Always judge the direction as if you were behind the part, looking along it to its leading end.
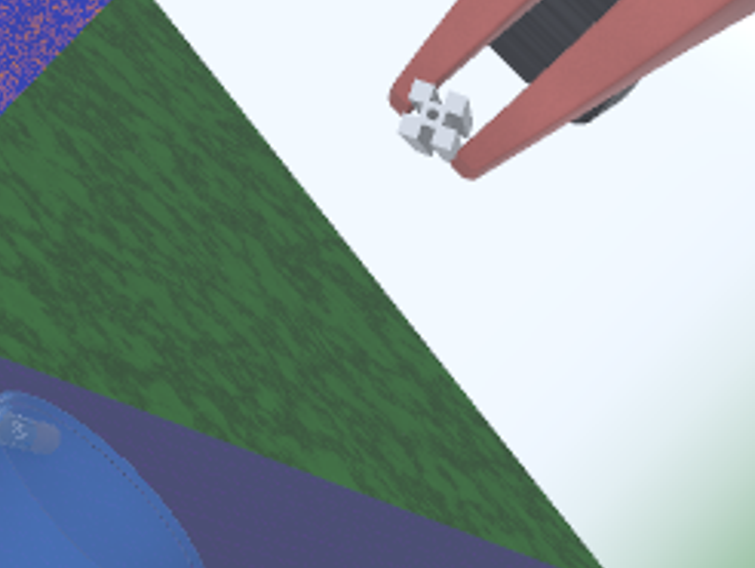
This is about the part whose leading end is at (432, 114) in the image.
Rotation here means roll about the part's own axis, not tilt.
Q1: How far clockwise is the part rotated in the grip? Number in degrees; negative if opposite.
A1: 26
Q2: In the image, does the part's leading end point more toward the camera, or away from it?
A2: Toward
